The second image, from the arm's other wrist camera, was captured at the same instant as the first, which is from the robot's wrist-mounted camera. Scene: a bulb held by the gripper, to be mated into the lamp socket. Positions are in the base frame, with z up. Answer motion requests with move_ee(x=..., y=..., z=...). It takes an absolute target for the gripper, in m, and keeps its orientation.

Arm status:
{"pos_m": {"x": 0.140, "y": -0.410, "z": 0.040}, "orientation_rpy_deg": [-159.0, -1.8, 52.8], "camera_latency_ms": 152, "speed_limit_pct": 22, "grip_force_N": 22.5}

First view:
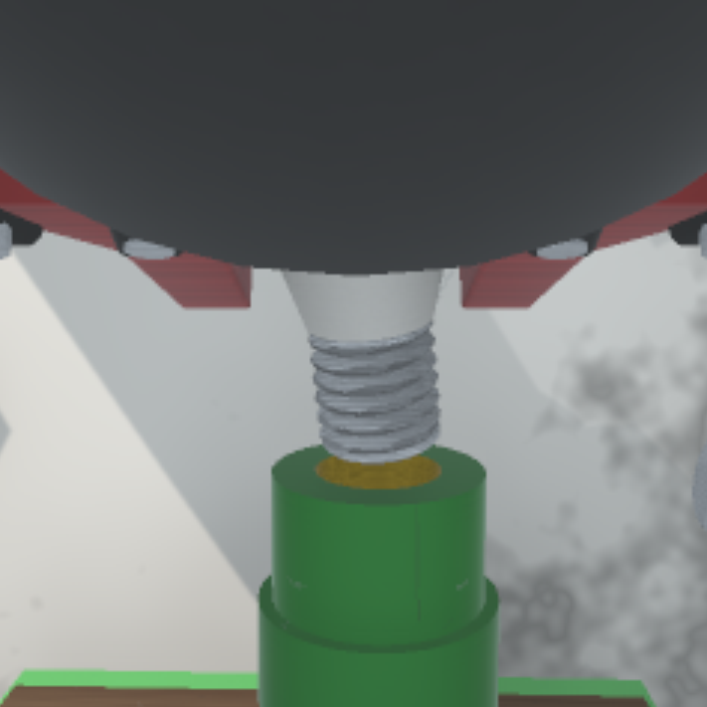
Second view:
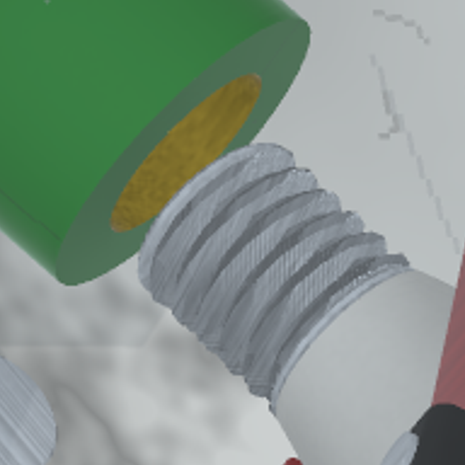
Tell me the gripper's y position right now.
-0.410

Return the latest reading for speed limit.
22%
